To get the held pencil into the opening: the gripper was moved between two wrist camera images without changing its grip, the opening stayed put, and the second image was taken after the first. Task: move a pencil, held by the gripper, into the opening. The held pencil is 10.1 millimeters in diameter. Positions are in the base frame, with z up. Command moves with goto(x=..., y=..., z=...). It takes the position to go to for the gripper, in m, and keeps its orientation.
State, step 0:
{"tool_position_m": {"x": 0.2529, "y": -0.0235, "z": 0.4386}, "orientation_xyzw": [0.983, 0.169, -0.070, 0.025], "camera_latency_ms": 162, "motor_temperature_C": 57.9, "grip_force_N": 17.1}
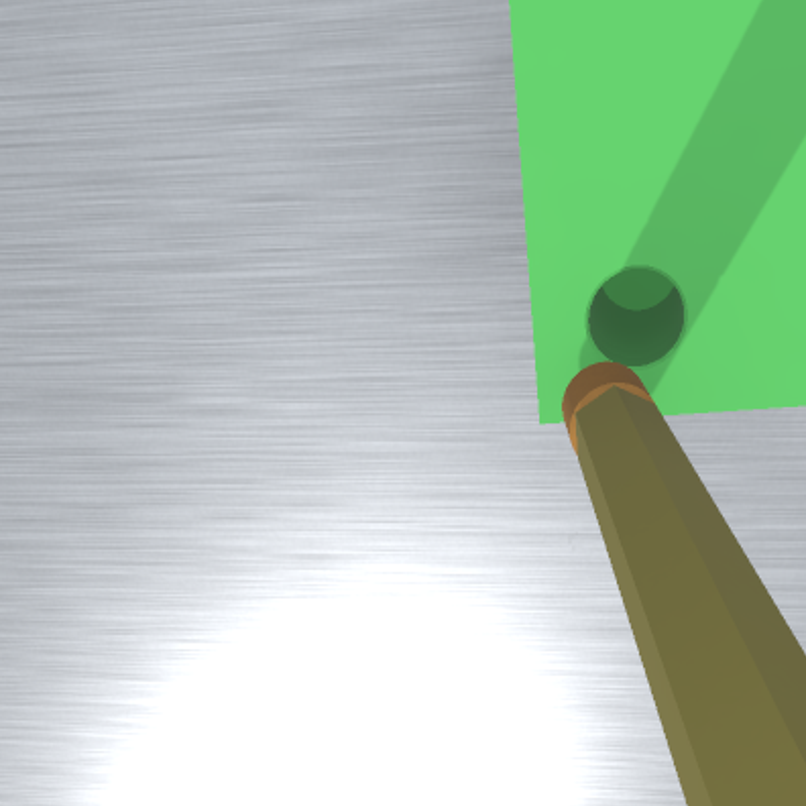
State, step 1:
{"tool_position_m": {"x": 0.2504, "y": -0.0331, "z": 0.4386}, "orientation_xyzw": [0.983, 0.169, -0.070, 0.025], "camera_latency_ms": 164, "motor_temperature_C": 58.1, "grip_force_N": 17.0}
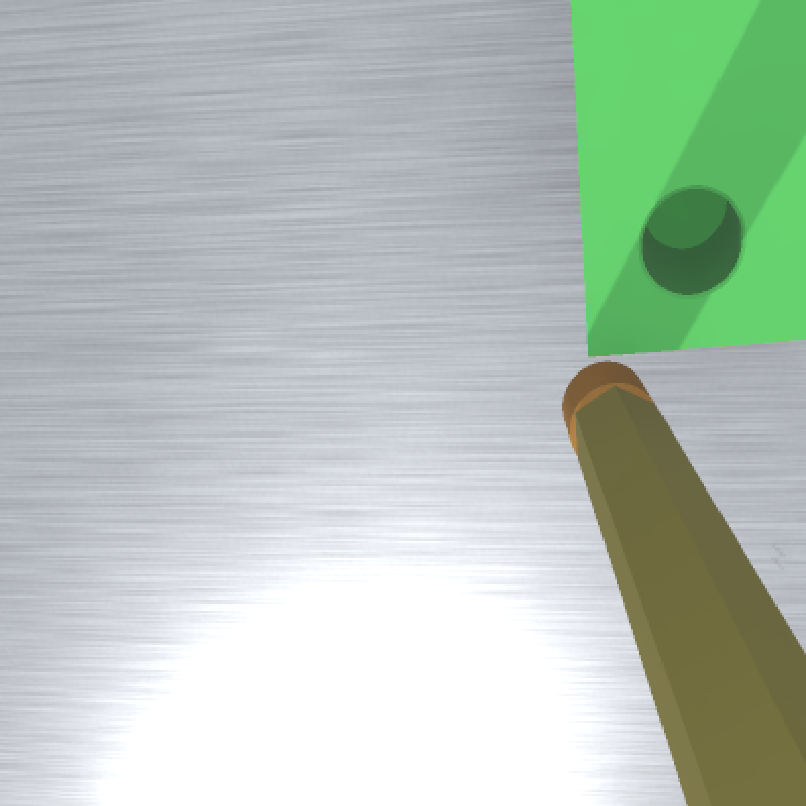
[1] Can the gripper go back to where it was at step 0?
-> goto(x=0.2529, y=-0.0235, z=0.4386)

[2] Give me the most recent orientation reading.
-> [0.983, 0.169, -0.070, 0.025]

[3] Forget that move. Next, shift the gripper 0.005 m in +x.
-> goto(x=0.2554, y=-0.0331, z=0.4386)
